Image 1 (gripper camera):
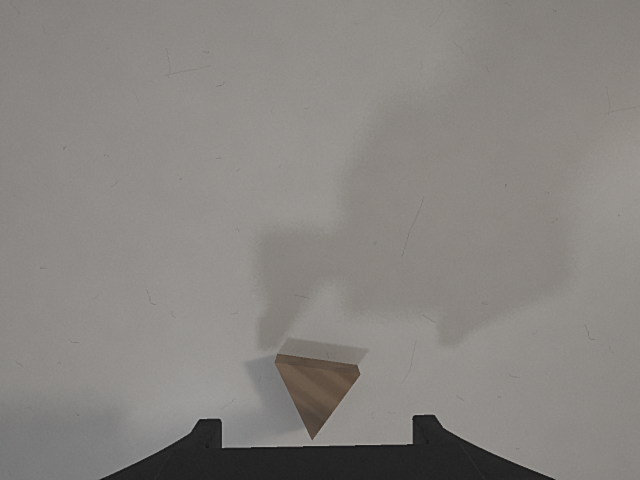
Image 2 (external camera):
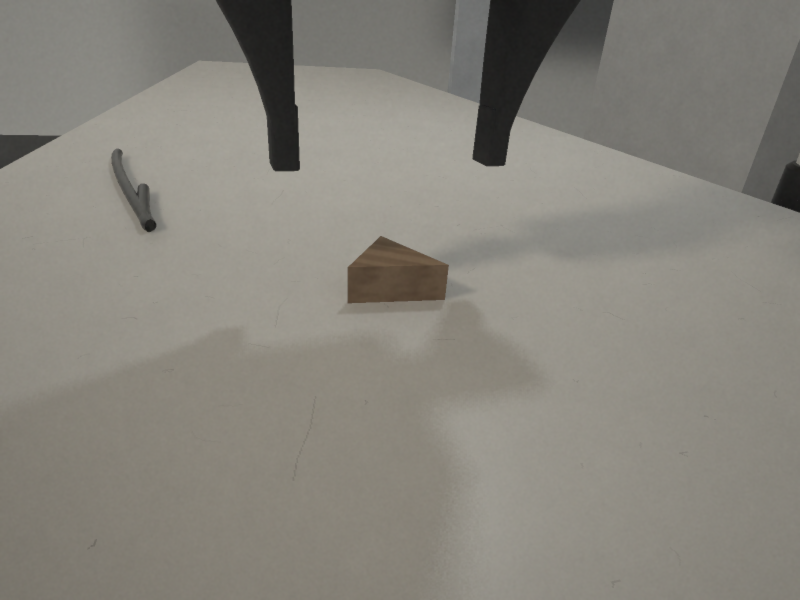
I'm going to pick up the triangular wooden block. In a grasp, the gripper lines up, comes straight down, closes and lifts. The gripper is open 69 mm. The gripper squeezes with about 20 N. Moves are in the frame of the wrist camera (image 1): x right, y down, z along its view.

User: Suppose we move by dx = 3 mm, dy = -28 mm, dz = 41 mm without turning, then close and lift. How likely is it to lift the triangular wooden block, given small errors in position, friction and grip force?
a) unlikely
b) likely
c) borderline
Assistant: a

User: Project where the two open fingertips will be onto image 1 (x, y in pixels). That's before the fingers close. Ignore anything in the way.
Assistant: (247, 333) and (399, 331)

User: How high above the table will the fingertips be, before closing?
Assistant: 8 mm

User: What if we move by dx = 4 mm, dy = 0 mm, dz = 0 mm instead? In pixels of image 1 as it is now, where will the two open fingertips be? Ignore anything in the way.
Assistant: (233, 435) and (423, 431)
